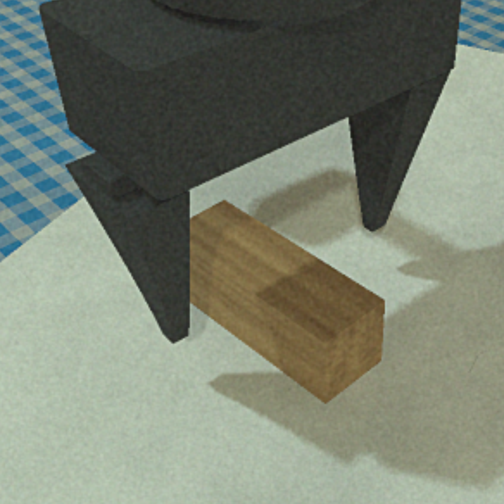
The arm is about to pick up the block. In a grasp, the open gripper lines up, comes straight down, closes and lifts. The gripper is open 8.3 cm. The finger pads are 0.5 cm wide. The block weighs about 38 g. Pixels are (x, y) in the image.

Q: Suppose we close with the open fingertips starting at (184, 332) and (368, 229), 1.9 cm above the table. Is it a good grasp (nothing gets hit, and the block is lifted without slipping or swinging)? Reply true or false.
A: true
